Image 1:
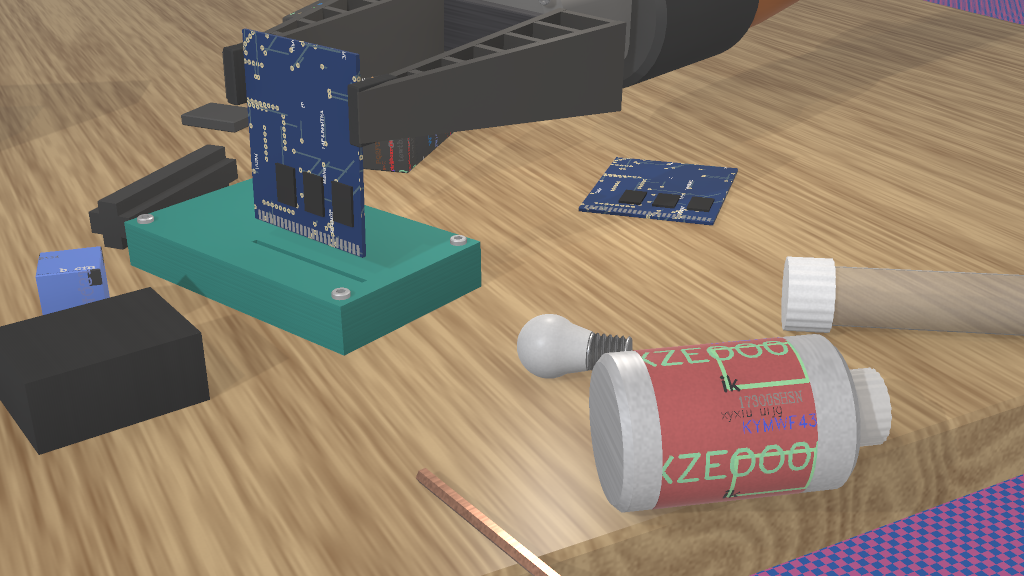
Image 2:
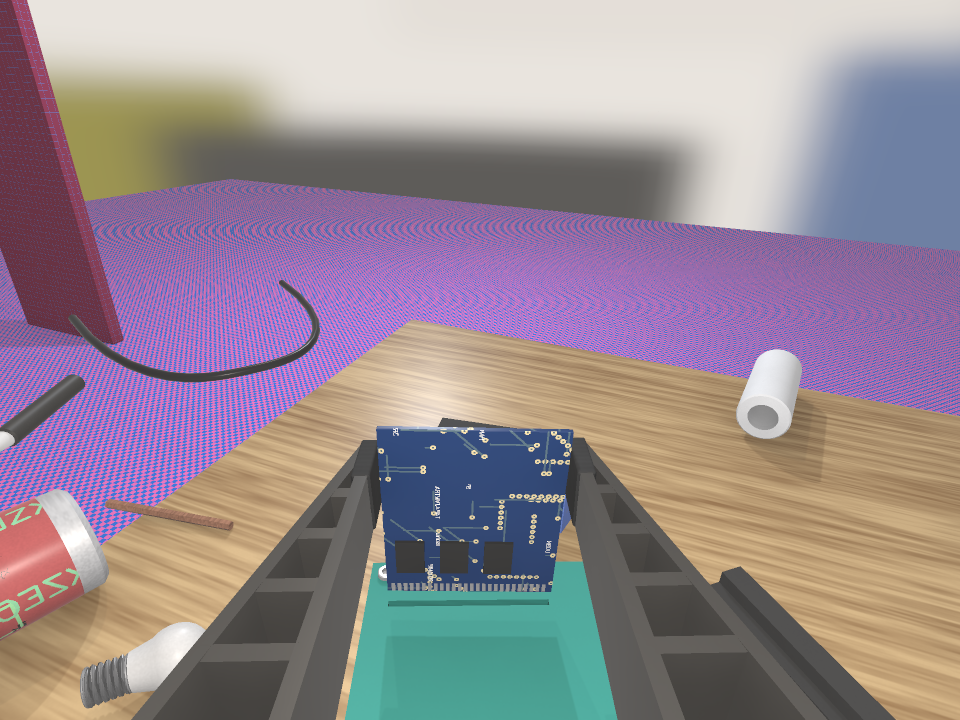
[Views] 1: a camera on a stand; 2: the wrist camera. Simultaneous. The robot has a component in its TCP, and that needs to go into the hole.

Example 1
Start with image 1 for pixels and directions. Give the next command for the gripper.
Move the component 1 mm to the left and 1 mm toward the viewer. Then guide it straight in.
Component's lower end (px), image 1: (308, 237)
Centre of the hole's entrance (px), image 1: (307, 260)
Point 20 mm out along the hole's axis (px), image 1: (302, 205)
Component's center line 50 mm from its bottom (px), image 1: (301, 91)
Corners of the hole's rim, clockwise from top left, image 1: (251, 241), (256, 239), (367, 280), (362, 282)
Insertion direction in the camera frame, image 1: [0.01, 0.91, 0.42]
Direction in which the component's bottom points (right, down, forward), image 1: [-0.01, 0.92, 0.39]
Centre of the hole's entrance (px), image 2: (469, 602)
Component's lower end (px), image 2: (469, 589)
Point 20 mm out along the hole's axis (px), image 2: (470, 560)
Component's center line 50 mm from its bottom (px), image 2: (473, 474)
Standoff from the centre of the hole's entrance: 8 mm
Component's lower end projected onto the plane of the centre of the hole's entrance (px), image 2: (469, 606)
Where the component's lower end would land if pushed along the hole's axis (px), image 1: (310, 258)
